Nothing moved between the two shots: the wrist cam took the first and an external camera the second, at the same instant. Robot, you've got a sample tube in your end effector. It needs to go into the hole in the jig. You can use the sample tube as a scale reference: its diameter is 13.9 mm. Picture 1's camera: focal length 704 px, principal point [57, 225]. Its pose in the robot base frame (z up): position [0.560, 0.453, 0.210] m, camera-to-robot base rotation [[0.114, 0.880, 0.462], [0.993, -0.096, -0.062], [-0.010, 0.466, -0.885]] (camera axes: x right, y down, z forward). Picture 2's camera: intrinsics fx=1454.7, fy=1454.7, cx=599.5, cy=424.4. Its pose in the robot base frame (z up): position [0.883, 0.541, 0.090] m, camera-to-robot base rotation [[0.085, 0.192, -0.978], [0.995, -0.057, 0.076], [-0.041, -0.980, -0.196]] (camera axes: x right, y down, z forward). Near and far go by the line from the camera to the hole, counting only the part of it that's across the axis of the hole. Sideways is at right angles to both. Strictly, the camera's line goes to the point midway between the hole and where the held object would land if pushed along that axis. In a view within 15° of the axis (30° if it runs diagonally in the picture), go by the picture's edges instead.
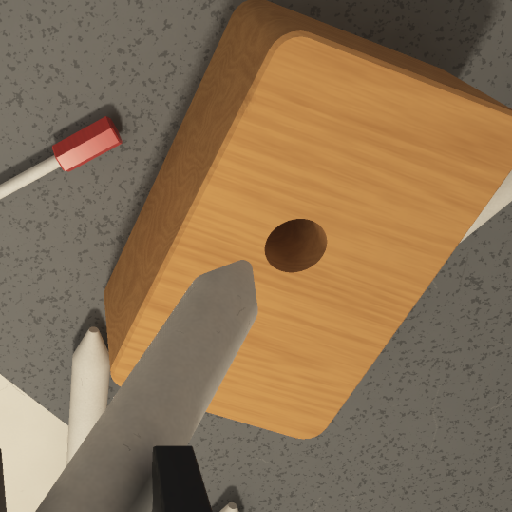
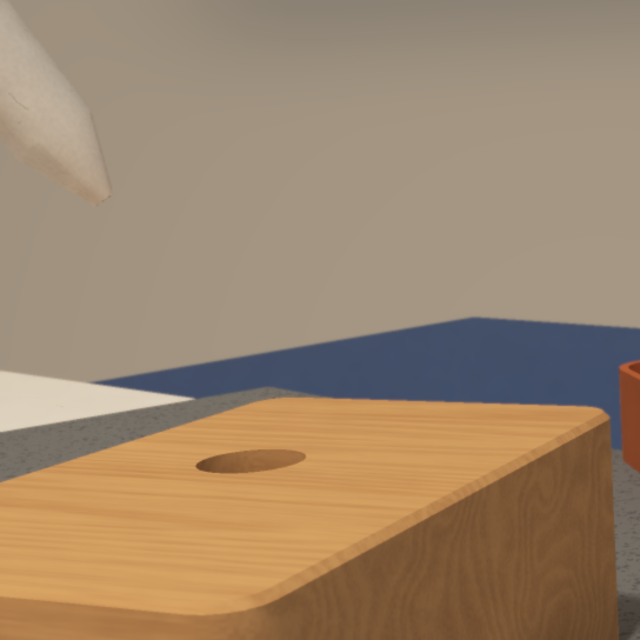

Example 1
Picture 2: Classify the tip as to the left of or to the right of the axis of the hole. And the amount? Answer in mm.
18.2 mm left

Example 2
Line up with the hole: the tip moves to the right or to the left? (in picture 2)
right

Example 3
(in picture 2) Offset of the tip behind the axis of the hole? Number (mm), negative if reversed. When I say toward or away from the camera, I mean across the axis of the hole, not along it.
24.4

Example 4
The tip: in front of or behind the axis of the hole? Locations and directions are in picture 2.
behind
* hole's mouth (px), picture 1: [295, 246]
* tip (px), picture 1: [244, 266]
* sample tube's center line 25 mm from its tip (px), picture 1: [198, 341]
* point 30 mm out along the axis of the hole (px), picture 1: [333, 309]
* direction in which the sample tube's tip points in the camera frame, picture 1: [0.52, -0.51, 0.69]
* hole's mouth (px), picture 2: [251, 460]
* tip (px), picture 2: [104, 199]
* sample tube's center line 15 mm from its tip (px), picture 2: [43, 120]
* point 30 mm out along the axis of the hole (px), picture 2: [233, 265]
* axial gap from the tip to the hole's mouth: 40.0 mm
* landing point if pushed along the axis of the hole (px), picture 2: [130, 442]
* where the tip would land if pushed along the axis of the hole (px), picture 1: [209, 186]

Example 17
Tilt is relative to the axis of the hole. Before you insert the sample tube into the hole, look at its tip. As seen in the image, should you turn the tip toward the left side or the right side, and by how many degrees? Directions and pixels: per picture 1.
The left side, 30 degrees

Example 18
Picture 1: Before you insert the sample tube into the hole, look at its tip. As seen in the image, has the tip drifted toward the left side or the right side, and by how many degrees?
The right side, 30 degrees

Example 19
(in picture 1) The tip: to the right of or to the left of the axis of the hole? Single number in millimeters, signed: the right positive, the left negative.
-12.6

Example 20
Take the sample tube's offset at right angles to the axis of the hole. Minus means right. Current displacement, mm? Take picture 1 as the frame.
12.6 mm
